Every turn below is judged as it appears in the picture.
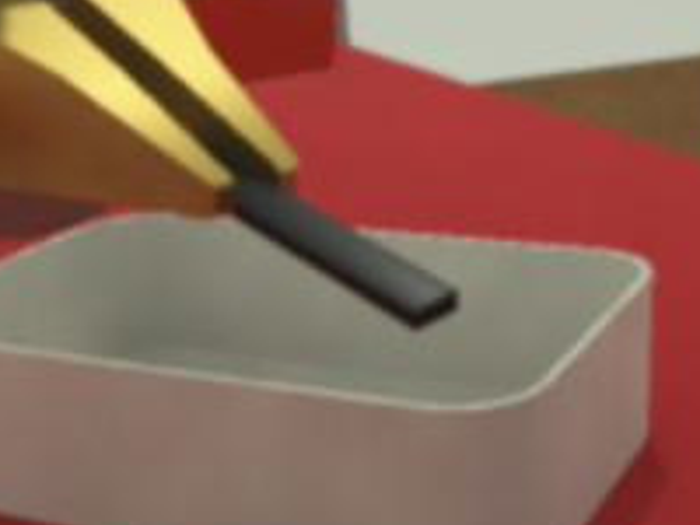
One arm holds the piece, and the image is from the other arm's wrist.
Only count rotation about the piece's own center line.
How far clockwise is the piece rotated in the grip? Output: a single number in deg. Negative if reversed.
-10
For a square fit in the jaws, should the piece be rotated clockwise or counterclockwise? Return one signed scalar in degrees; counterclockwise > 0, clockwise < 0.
-10
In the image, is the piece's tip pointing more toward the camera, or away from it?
Toward
